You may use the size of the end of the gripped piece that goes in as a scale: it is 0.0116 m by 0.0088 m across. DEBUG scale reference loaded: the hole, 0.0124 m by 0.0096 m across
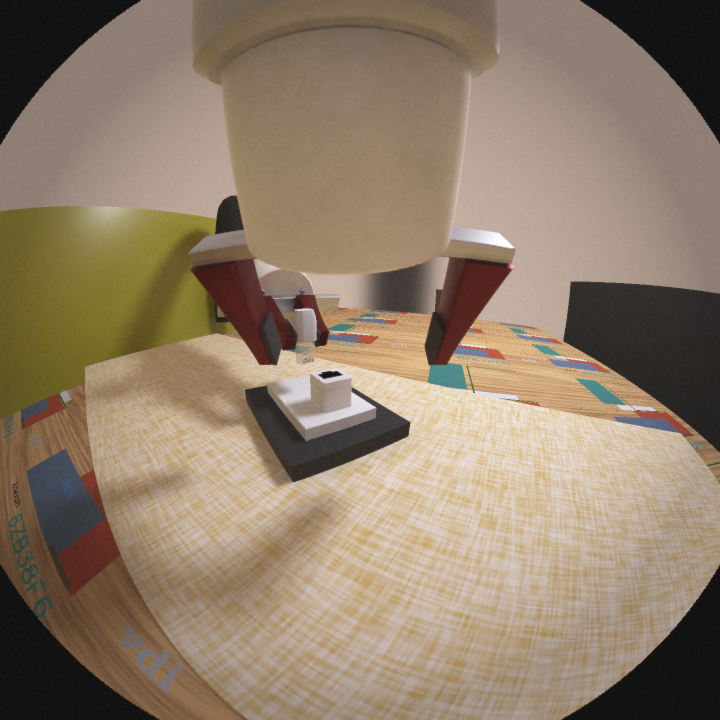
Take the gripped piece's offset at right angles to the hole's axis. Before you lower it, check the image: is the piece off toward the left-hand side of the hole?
Yes

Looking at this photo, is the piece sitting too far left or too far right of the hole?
It's sitting too far left.

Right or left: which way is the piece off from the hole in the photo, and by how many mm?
Left, 15 mm

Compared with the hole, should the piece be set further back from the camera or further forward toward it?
Further forward
